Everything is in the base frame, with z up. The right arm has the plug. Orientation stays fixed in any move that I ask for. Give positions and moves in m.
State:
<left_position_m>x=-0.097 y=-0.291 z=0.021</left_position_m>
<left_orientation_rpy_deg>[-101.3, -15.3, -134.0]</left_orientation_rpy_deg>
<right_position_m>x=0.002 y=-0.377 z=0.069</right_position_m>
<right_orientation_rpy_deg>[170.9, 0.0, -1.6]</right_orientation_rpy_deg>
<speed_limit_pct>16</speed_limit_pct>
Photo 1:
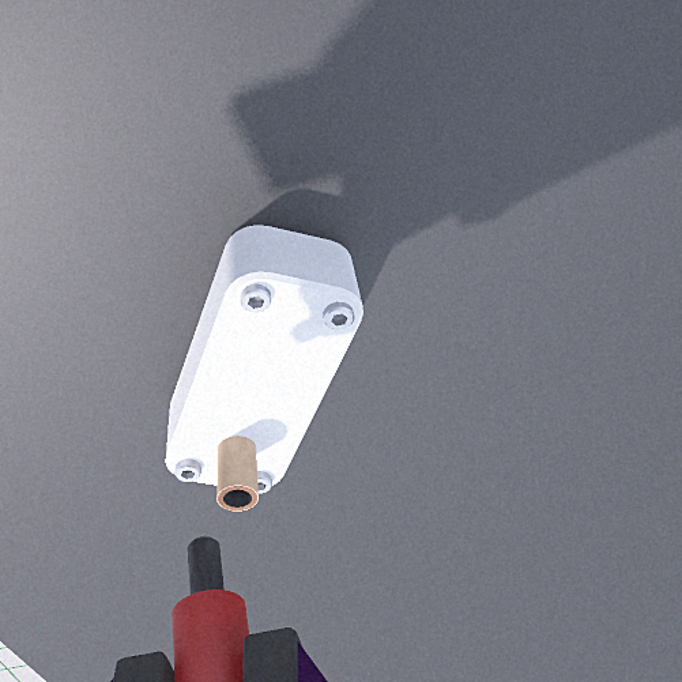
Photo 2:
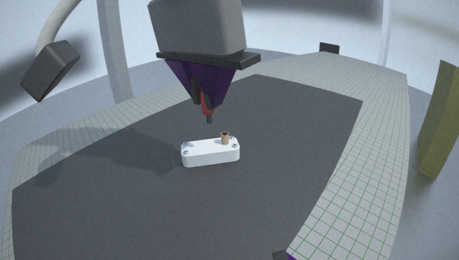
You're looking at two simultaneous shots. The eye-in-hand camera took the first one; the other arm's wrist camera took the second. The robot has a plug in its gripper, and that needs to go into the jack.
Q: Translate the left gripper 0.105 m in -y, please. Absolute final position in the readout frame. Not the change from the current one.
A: x=-0.097 y=-0.396 z=0.021
